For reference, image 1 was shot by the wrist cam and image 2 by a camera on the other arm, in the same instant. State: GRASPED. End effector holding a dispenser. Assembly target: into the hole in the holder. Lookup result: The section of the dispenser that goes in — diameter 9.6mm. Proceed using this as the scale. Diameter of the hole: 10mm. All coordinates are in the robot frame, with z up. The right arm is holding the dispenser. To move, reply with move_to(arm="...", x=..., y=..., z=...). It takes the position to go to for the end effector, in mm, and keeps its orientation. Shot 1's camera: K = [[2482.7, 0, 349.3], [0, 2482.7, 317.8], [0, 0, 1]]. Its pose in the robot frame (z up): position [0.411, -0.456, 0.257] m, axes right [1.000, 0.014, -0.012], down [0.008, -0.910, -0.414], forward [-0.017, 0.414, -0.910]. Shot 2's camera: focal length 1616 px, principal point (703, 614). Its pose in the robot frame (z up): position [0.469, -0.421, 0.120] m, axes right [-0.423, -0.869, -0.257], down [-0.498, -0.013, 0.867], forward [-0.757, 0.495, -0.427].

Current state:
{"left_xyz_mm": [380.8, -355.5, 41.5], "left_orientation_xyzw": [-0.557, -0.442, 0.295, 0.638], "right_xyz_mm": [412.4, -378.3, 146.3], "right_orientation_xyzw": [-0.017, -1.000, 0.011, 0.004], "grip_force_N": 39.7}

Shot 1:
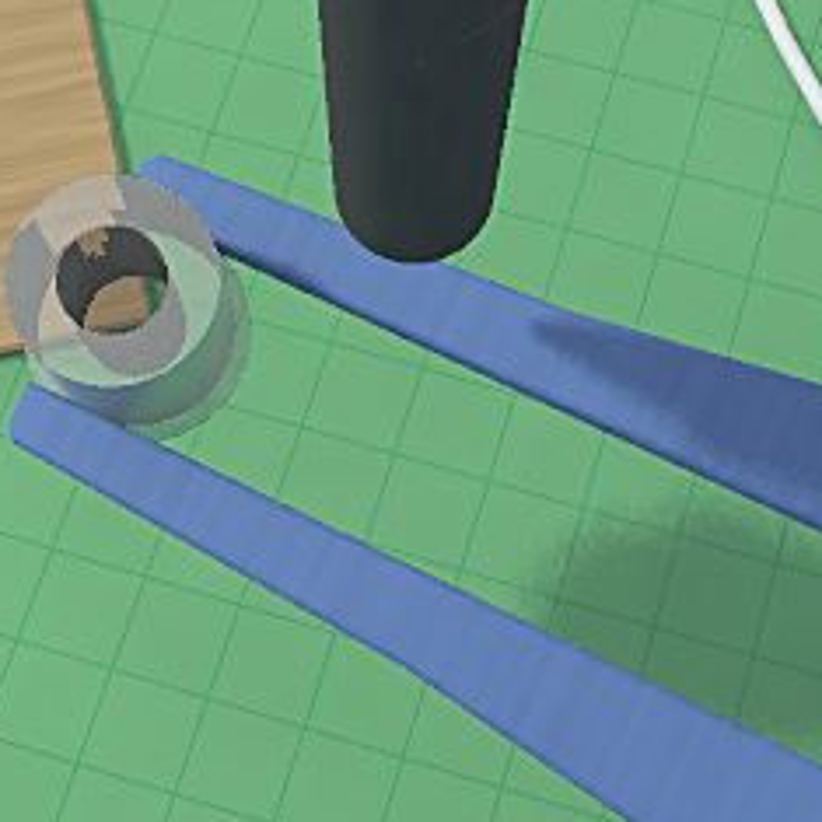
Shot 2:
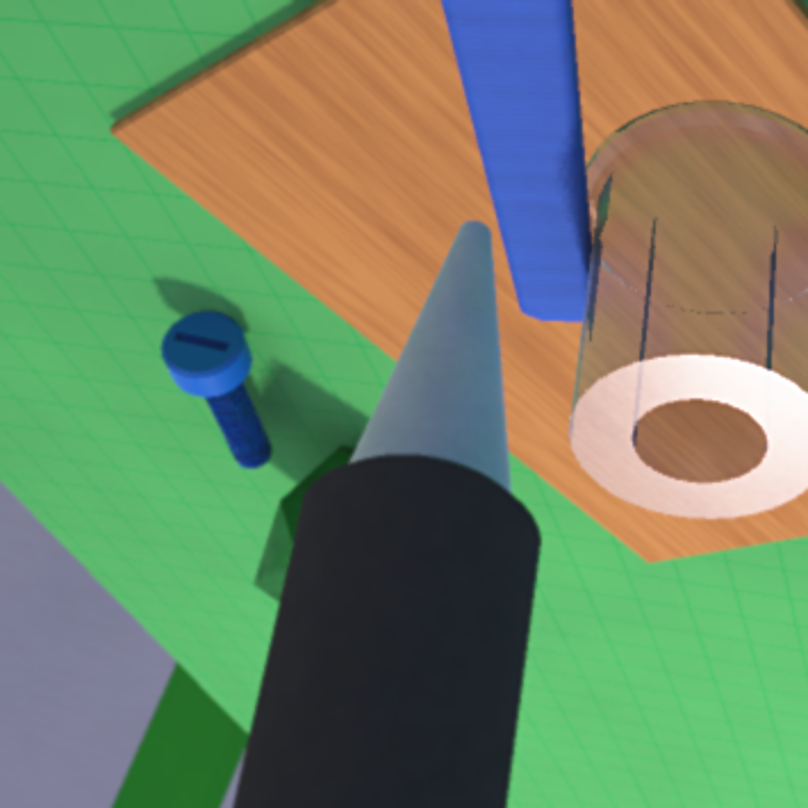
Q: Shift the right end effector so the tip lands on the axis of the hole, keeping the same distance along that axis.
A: move_to(arm="right", x=386.0, y=-380.7, z=145.8)
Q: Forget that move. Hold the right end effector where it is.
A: move_to(arm="right", x=412.4, y=-378.3, z=146.3)
